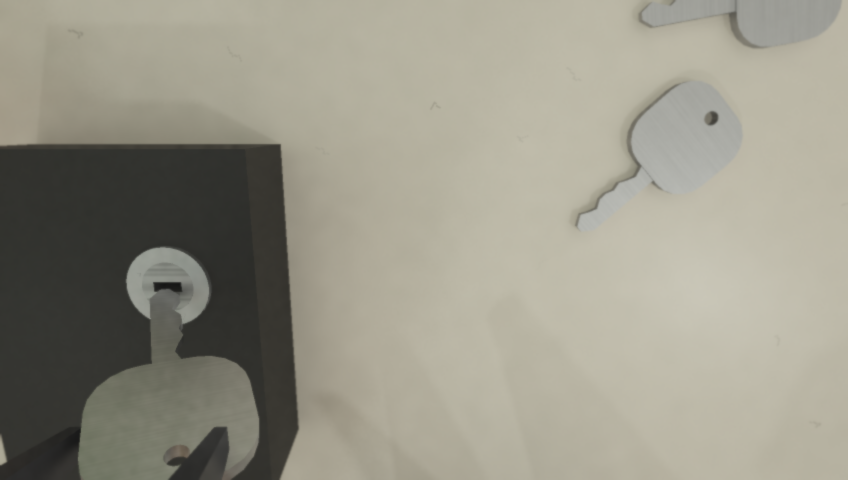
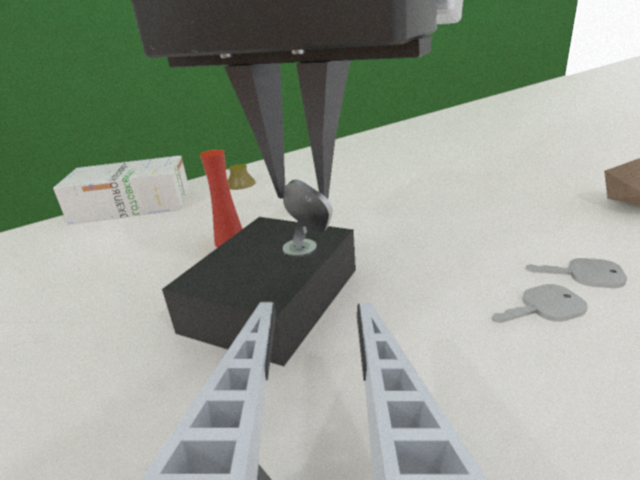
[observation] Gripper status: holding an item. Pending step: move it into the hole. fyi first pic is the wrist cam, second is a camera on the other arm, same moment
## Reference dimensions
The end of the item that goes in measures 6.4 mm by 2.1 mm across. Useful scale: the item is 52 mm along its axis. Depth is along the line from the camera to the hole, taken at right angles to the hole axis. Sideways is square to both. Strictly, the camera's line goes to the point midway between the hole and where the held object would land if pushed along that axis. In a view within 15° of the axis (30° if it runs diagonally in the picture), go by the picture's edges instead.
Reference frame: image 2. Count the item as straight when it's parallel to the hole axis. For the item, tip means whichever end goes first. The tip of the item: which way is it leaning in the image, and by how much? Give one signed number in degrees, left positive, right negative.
10.8°
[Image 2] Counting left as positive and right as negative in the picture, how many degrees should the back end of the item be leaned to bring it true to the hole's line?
10.8°
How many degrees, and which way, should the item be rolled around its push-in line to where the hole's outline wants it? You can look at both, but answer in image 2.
7.9° counterclockwise.
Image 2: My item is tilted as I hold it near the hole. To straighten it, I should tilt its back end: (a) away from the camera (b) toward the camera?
a
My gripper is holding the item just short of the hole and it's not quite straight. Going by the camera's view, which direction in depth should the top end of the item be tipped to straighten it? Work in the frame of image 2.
Away from the camera
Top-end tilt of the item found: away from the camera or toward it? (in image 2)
The top end is tilted 31.3° toward the camera.
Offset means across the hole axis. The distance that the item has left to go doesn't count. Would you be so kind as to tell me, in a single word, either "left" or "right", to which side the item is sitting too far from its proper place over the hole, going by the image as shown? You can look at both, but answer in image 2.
left
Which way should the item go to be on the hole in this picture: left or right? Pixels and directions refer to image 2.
right
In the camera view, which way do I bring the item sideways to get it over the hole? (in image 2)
To the right
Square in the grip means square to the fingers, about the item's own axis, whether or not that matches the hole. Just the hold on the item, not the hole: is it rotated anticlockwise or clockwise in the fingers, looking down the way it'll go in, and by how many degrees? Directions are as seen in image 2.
Clockwise, 12.8°
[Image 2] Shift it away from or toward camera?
Away
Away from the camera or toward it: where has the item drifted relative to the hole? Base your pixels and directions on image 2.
Toward it
